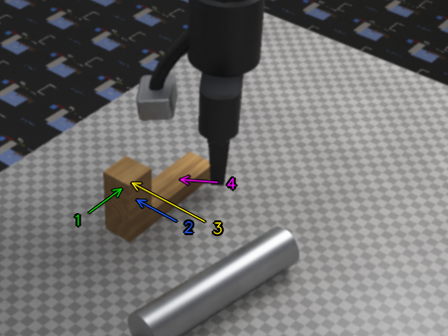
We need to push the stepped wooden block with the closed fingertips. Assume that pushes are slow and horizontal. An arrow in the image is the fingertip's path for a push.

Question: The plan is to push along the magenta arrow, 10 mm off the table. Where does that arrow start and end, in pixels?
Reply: From [217, 182] to [180, 179]

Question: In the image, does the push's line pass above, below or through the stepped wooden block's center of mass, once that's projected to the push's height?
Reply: Above it

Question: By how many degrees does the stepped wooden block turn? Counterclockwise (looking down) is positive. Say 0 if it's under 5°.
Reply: 18
